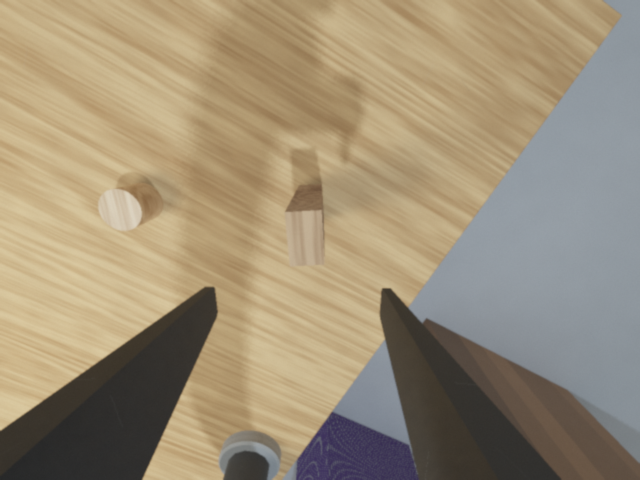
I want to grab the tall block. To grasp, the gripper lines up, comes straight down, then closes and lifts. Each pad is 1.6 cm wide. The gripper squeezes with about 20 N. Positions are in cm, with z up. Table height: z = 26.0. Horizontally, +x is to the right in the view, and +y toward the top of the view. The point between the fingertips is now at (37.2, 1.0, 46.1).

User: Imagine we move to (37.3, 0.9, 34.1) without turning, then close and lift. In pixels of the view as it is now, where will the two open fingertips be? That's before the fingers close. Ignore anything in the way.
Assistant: (264, 231) and (356, 231)

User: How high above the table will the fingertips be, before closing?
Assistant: 8.1 cm

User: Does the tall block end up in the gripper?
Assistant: Yes

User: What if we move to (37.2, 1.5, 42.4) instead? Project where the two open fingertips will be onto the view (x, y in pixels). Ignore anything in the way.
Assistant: (236, 260) and (369, 261)

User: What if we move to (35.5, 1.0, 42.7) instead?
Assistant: (207, 270) and (341, 271)
